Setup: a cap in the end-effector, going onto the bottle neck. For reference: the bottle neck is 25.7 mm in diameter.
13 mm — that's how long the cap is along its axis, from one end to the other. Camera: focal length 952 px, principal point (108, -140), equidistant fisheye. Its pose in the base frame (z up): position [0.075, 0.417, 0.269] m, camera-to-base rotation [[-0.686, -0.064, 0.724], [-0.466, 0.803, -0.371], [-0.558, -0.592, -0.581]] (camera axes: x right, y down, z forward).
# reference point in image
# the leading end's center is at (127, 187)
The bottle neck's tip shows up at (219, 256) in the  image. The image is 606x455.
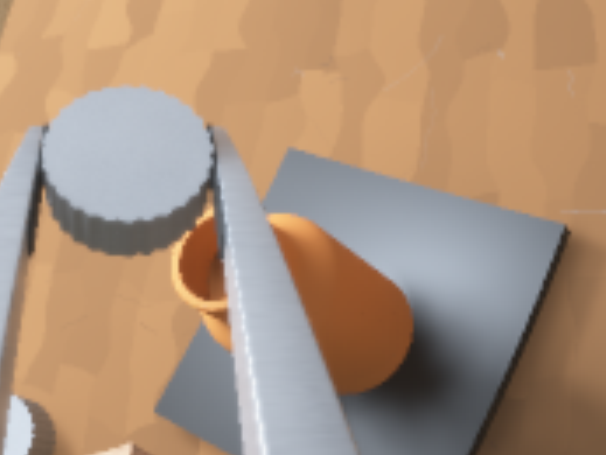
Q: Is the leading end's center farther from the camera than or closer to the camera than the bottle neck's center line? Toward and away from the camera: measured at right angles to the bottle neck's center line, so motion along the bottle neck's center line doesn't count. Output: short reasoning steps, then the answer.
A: Leading end at (127, 187), bottle neck at (219, 256)
Gap along the axis ≈ 37.8 mm
Pushed straight on, it lands at (219, 245)
Its miss has a component of 6.1 px farther from the camera
Scale that way ≈ 3.67 px/mm
Offset = 6.1 / 3.67 = 1.7 mm
Answer: farther
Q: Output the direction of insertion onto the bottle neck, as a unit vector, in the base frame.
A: [0.00, 0.00, -1.00]
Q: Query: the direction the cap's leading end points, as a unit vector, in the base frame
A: [0.37, 0.42, -0.83]
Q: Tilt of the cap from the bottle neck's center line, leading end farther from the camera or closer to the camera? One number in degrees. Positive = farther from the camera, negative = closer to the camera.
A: 21
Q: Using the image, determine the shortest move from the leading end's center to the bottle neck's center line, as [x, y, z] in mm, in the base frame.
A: [-1.4, 2.3, 0.0]
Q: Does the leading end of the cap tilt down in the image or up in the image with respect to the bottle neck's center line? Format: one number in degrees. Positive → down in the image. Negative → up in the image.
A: 28
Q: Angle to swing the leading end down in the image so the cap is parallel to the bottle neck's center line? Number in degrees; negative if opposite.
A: -28
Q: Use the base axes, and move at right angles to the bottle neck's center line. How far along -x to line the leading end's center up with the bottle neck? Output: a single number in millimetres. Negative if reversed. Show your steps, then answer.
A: Move down in the image ≈ 2.1 mm, along [0.12, 0.99, 0.00]
Move farther from the camera ≈ -1.7 mm, along [0.99, -0.12, 0.00]
x: 2.1 × 0.12 + -1.7 × 0.99 = -1.4 mm
Answer: 1.4
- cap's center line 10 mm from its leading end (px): (127, 158)
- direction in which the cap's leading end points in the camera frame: [0.01, 0.81, 0.59]
